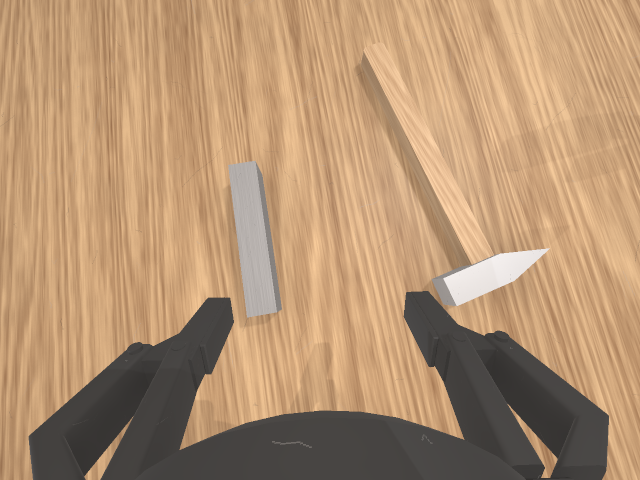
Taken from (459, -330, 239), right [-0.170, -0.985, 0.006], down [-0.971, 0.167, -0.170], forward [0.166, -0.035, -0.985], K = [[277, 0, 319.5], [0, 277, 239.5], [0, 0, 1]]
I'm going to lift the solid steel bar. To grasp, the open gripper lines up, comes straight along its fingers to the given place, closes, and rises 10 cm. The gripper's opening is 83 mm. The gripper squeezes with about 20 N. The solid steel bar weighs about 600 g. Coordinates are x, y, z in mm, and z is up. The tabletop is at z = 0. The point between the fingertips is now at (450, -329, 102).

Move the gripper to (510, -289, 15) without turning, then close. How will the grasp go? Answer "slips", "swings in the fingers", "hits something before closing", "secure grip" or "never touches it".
secure grip
